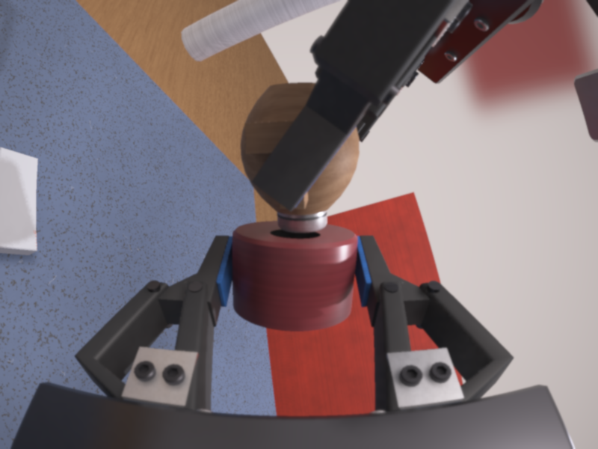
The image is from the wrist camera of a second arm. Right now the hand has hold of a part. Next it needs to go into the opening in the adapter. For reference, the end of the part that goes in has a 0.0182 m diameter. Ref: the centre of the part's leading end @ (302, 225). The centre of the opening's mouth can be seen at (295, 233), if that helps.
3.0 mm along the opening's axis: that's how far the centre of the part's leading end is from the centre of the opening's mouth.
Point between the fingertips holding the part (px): (290, 189)
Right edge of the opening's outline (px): (320, 234)
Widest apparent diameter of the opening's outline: 50 px
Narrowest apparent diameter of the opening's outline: 10 px
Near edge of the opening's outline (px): (294, 238)
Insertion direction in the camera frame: [-0.04, 0.98, 0.18]
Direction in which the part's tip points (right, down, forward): [0.03, 0.95, 0.32]
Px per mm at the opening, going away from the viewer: 0.5
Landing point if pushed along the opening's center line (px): (302, 233)
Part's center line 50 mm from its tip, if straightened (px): (308, 89)
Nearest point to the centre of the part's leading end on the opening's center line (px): (295, 225)
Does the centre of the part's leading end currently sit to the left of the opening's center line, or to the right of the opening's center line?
Right
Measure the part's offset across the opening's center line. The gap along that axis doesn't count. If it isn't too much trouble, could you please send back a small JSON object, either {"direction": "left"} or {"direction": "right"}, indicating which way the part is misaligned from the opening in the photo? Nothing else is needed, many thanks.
{"direction": "right"}
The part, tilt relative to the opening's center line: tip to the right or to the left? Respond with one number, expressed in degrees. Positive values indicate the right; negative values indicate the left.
+4
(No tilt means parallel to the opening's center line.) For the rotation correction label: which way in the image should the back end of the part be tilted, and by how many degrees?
Right, 4°
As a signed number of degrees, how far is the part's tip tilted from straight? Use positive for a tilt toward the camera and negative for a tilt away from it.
-8°
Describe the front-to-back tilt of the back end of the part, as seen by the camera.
Leaning toward the camera
